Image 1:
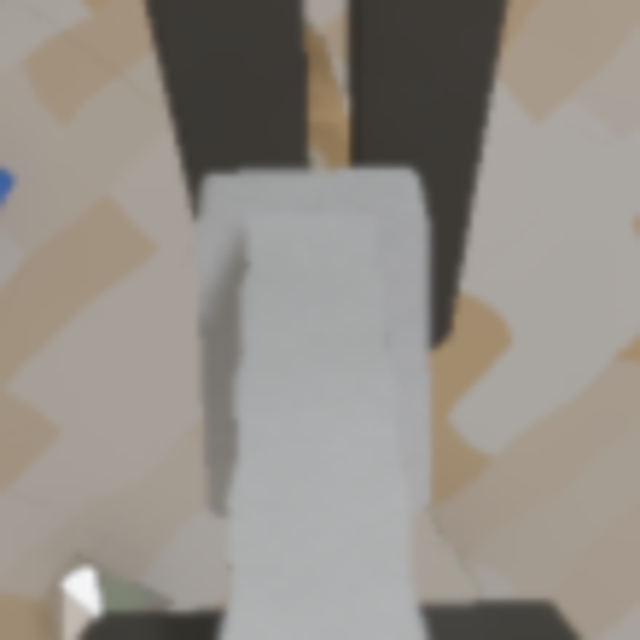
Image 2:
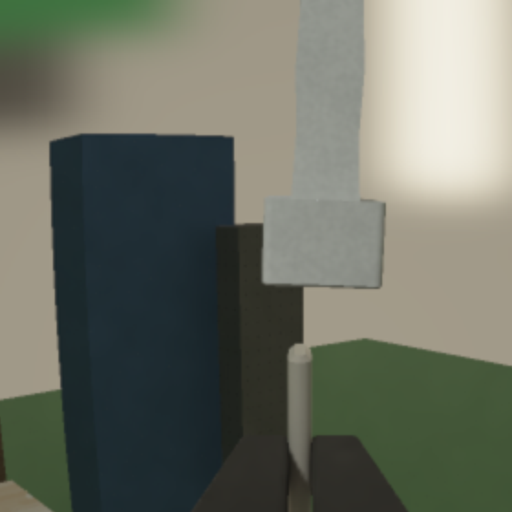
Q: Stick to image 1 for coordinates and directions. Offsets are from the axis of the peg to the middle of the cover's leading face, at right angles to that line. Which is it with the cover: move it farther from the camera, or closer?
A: Move it farther from the camera, 10.0 mm.
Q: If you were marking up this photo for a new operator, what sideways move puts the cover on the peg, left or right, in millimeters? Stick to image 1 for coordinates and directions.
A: Right, 1.2 mm
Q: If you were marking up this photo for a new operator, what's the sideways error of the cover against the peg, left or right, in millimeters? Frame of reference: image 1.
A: Left, 1.2 mm
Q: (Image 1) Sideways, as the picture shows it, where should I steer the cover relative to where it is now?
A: Further right
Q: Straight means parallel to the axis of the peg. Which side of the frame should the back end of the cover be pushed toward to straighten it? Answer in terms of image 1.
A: Right
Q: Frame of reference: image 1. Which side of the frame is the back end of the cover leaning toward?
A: Left
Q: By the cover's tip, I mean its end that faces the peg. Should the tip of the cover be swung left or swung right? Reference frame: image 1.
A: It should be swung left.
